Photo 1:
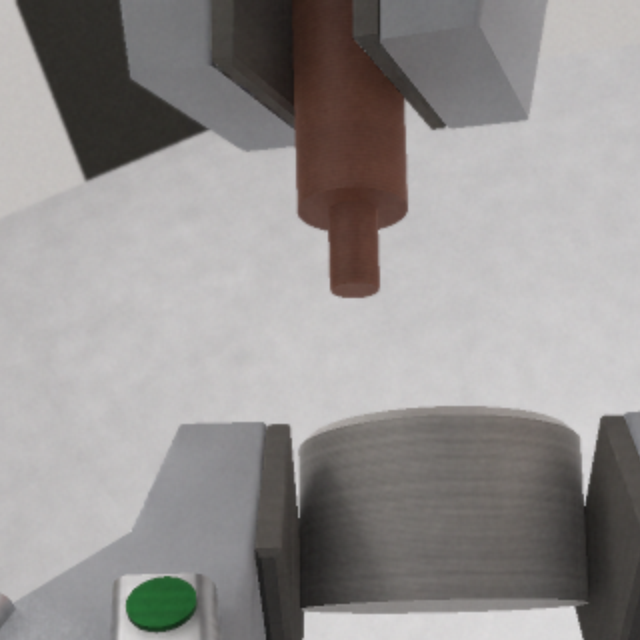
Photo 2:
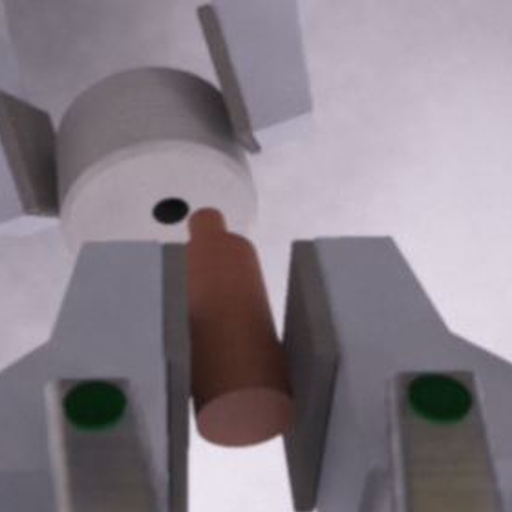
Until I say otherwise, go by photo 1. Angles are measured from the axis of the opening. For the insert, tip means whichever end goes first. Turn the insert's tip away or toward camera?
toward

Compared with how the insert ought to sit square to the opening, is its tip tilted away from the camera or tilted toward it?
Away from the camera

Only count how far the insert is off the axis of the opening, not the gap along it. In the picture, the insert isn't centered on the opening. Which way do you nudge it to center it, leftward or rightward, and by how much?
Rightward, 5.3 mm

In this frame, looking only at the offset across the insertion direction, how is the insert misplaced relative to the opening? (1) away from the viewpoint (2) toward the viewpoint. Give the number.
2

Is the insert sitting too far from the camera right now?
No

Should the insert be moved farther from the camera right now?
Yes
